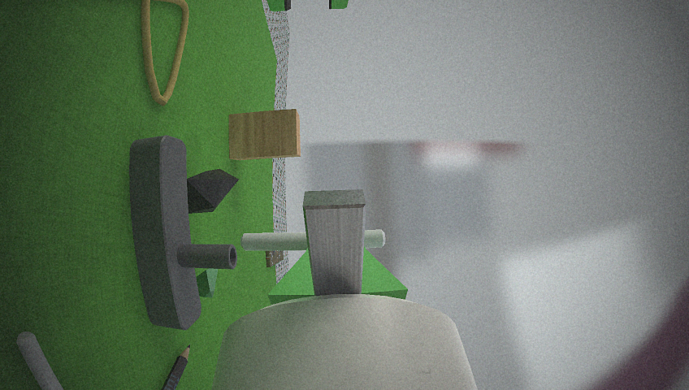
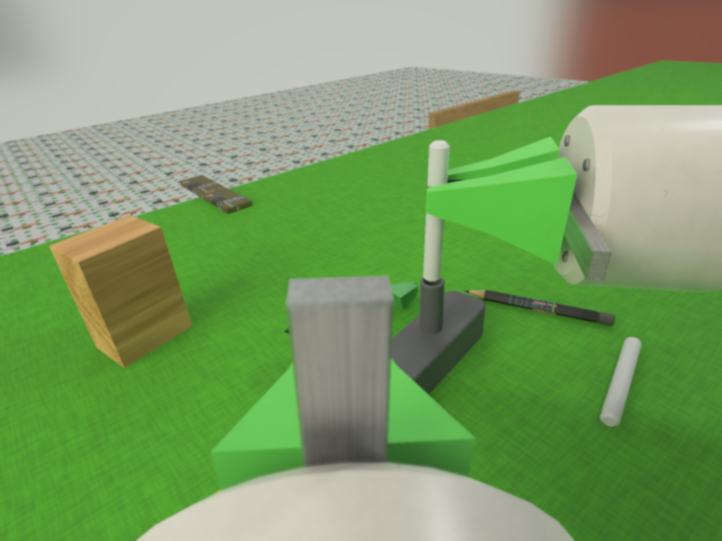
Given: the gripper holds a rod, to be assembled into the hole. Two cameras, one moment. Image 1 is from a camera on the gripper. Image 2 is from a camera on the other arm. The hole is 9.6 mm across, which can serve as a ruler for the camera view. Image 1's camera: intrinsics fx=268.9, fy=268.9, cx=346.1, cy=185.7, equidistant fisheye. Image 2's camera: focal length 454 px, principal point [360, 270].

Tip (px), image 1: [242, 241]
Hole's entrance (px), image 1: [233, 256]
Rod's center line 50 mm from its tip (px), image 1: [342, 240]
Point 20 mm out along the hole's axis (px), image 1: [269, 256]
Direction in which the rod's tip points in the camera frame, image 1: [-1.00, 0.03, -0.05]
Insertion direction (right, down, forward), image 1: [-1.00, 0.05, -0.07]
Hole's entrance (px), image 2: [432, 280]
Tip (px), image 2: [431, 278]
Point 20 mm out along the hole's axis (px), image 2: [433, 248]
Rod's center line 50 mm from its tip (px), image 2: [437, 186]
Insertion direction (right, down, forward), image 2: [0.06, 0.86, 0.52]
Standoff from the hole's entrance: 8 mm
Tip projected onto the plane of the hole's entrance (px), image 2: [431, 291]
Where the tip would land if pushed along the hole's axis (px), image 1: [228, 241]

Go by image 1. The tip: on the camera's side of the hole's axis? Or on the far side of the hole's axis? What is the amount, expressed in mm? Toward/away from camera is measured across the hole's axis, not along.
Camera's side, 7 mm

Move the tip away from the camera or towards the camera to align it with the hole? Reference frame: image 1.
Away

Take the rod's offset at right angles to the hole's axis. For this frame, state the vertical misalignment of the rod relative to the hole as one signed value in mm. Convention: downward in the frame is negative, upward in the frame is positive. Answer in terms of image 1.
+8 mm
